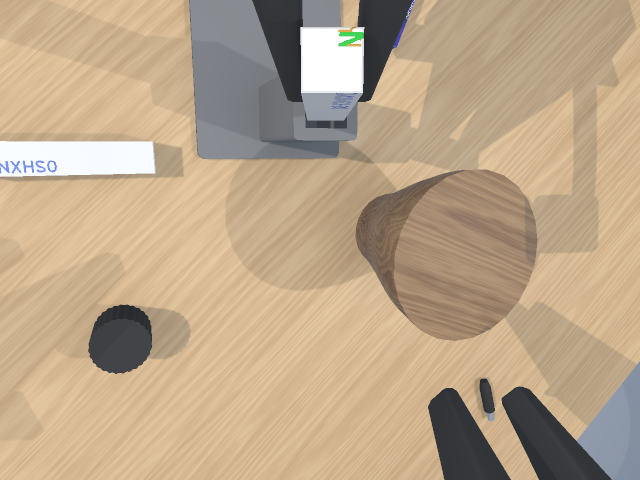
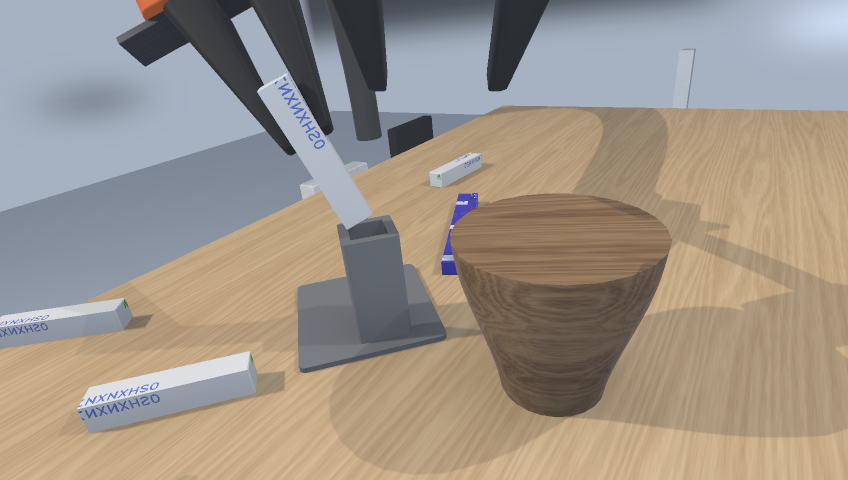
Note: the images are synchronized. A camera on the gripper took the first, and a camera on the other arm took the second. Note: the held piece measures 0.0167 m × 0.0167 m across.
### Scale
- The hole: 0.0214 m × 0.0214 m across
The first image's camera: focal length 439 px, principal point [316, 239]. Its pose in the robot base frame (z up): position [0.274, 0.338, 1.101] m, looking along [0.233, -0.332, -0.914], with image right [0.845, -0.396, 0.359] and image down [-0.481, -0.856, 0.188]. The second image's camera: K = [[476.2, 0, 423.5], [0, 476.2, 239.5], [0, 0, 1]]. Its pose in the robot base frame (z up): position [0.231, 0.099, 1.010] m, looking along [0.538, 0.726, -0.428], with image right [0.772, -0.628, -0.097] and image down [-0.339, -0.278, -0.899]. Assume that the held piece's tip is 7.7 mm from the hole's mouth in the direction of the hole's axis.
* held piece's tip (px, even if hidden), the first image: [325, 101]
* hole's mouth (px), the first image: [326, 104]
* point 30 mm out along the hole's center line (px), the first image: [354, 98]
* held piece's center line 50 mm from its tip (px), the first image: [328, 82]
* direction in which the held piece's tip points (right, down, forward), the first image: [0.00, -0.18, 0.98]
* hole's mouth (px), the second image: [366, 229]
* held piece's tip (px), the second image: [358, 217]
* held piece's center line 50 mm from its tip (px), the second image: [310, 141]
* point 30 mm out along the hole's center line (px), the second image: [358, 180]
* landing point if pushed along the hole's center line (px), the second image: [360, 230]
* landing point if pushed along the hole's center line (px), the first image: [319, 103]
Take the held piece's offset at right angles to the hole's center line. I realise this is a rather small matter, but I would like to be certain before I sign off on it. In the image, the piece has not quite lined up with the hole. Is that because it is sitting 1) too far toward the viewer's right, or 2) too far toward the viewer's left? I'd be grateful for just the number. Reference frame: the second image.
2
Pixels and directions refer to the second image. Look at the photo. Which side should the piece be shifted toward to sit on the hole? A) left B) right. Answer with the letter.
B
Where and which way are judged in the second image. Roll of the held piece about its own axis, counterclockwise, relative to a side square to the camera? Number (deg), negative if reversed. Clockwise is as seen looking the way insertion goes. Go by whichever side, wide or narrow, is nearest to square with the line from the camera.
-5
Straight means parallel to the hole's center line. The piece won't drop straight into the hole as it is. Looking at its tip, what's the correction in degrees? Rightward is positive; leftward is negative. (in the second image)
-21°
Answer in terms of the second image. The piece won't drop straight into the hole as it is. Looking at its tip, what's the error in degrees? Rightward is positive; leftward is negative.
+21°
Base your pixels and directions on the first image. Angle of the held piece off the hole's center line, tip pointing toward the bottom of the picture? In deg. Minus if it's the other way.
+6
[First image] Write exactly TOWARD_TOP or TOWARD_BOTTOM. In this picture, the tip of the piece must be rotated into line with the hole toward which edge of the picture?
TOWARD_TOP
